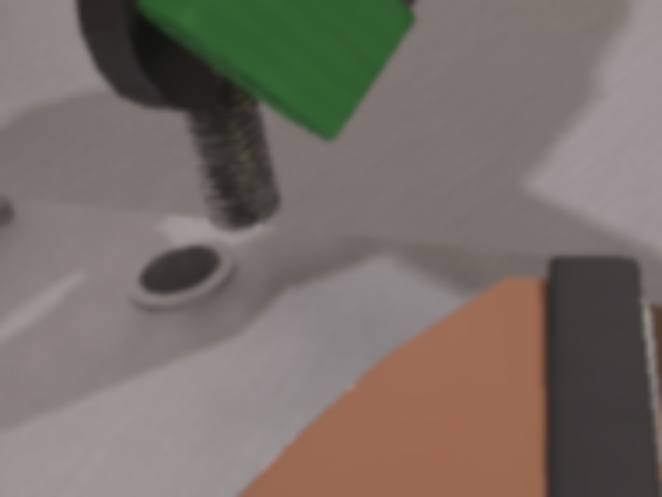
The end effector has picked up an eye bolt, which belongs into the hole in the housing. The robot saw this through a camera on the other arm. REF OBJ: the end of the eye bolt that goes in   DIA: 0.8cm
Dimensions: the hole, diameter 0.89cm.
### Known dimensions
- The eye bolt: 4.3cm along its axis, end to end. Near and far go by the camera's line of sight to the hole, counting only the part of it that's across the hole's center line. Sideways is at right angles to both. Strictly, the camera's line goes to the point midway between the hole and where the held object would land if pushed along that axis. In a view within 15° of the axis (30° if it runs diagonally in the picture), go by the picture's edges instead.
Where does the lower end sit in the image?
[245, 212]
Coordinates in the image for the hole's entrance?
[180, 269]
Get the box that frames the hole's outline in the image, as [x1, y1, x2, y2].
[138, 245, 220, 295]
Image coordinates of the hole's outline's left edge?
[138, 282]
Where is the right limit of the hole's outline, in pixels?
[220, 256]
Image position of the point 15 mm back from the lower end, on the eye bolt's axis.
[217, 92]
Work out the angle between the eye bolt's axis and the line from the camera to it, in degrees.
58 degrees
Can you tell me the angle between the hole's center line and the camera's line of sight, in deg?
58 degrees
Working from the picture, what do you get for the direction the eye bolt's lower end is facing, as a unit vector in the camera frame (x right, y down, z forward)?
[0.11, 0.91, 0.40]
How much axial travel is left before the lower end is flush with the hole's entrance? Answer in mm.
4.9 mm
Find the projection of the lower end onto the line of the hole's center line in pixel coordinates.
[169, 232]
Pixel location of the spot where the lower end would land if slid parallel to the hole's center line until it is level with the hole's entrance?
[255, 249]
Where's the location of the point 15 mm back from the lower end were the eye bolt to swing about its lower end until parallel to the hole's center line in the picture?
[215, 90]
